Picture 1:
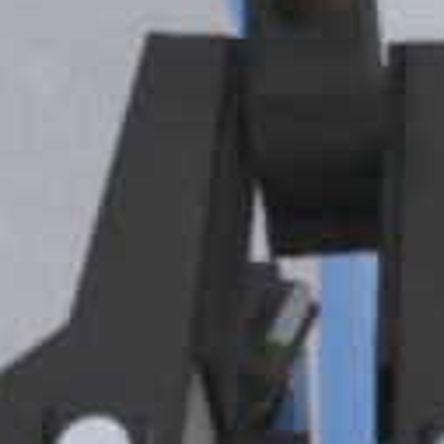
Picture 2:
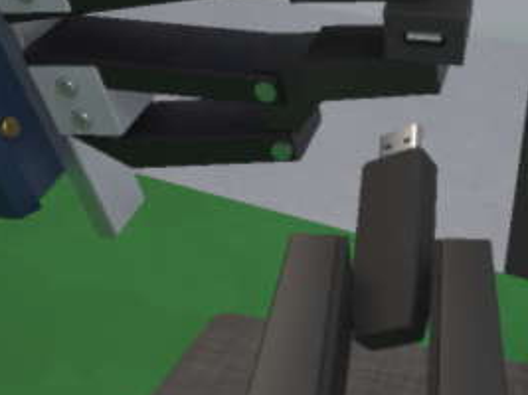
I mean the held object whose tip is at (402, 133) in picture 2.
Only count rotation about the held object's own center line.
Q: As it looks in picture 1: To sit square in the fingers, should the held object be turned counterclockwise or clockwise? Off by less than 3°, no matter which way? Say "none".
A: counterclockwise
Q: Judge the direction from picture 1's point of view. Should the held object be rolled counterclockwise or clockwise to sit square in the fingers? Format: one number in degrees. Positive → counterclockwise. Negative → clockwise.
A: 28
